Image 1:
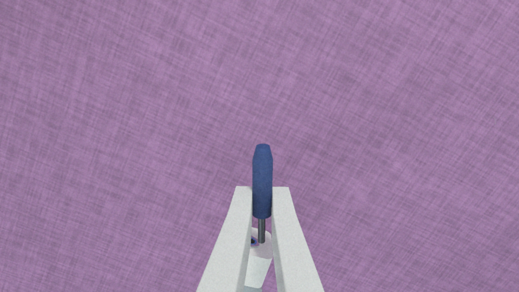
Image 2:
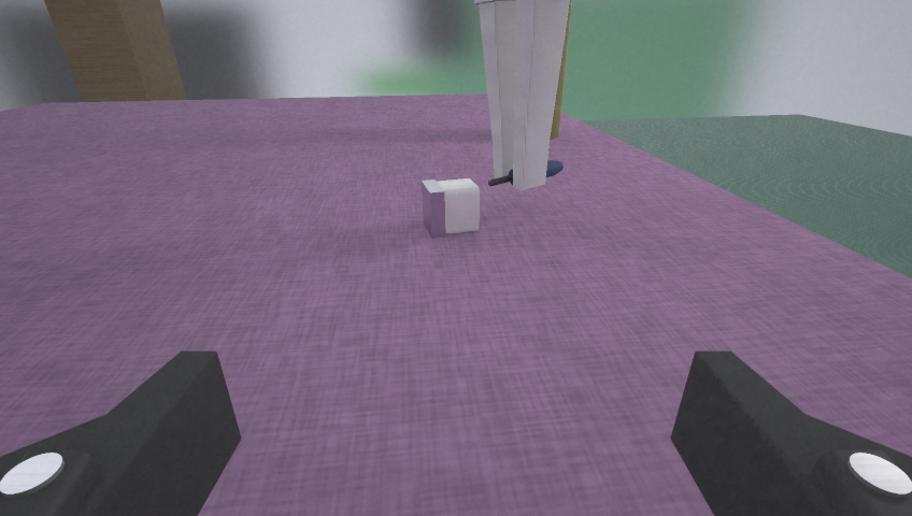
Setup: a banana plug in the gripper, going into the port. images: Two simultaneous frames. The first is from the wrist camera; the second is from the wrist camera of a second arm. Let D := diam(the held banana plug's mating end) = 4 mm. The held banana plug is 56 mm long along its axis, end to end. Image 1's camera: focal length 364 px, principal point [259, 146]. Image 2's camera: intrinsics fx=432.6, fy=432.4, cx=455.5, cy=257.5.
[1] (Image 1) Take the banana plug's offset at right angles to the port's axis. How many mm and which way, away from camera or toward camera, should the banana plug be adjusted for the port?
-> 9.5 mm away from the camera.
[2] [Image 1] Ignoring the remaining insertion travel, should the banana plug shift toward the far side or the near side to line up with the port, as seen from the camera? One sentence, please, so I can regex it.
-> It should shift toward the far side.
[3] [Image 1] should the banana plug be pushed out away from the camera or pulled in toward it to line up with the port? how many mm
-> pushed out away from the camera, 9.5 mm
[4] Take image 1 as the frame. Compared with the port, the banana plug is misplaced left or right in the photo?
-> Right
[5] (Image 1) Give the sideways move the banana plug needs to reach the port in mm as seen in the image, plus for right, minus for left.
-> -5.6 mm
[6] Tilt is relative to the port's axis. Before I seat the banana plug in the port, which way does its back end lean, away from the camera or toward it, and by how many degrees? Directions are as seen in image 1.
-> Toward the camera, by 5 degrees.
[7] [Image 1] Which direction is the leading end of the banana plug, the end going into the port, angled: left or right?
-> right
